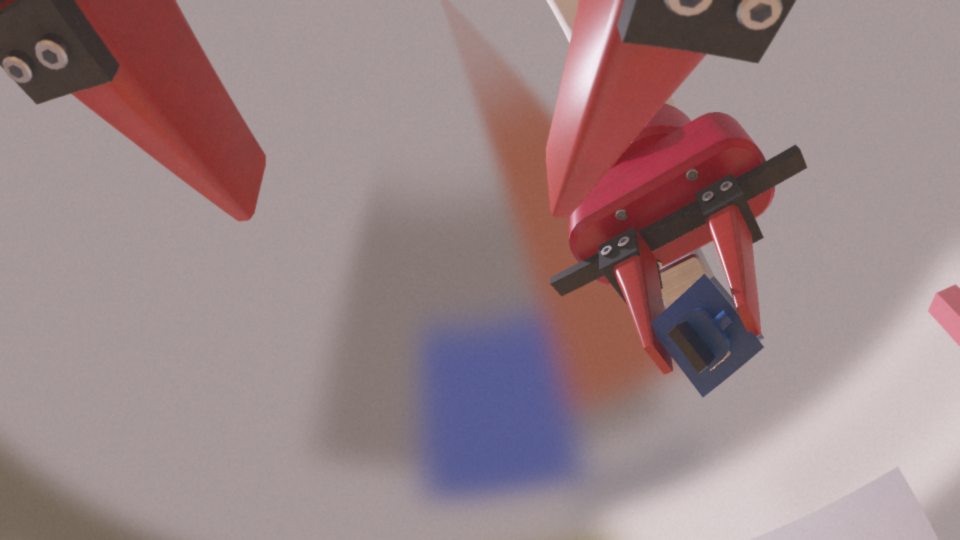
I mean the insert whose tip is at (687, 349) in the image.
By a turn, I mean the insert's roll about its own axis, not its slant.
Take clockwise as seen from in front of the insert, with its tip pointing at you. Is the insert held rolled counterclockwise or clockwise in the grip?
Counterclockwise

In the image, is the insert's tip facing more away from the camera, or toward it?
Toward

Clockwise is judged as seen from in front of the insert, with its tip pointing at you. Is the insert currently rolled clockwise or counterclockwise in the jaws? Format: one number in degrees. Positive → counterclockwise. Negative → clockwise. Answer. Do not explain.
17

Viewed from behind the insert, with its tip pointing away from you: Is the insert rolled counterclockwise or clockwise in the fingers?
Clockwise
